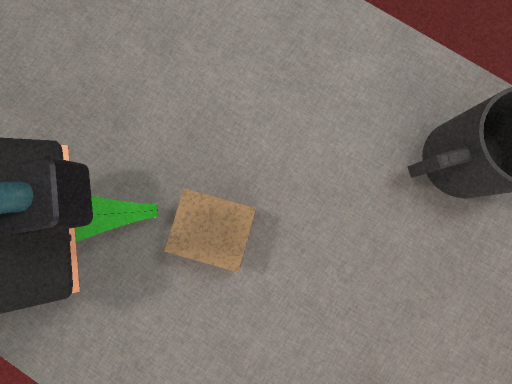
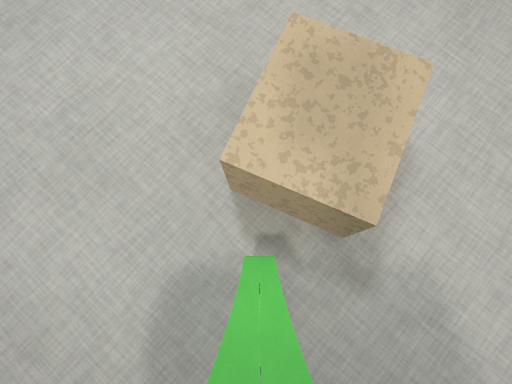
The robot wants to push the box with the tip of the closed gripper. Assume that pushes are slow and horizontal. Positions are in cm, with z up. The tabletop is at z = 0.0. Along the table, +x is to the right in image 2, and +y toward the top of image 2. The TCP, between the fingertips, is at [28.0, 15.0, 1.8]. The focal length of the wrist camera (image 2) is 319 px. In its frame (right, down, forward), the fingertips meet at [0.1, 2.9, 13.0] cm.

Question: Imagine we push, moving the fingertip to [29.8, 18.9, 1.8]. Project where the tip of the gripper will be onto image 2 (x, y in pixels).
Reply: [300, 170]

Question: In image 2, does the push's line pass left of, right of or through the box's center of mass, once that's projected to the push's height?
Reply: Through it

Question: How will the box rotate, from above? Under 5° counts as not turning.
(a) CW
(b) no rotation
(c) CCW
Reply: b

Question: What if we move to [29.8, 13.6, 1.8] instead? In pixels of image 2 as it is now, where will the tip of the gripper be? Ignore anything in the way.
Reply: [304, 299]

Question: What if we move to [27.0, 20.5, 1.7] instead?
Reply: [236, 136]

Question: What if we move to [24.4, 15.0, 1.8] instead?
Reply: [172, 262]

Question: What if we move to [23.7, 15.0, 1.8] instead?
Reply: [153, 262]
